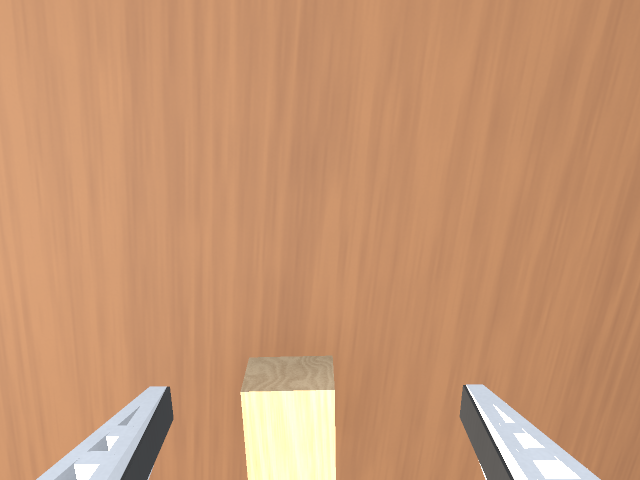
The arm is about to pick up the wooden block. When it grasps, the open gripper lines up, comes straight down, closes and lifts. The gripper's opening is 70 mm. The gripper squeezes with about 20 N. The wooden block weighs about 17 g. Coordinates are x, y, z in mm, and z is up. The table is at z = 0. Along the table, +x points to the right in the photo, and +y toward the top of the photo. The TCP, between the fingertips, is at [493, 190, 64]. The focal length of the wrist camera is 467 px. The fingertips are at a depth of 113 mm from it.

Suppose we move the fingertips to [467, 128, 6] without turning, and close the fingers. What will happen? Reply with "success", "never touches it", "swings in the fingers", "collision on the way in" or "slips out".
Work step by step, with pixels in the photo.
Open fingertips: [167, 442] and [341, 440]
Their height above the table: 6 mm
Way in: clear.
The fingers overlap it by 16 mm from their tips.
Width at the pads: 33 mm
Once gripped, the pads press on it about 5° from head-on.
Weight: about 17 g
Center of mass: [291, 417], 18 mm horizontally from the middle of where it's gripped
The pads can hold that.
Answer: success

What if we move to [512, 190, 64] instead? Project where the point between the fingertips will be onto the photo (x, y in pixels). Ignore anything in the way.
[395, 401]

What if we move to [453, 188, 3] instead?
[210, 301]
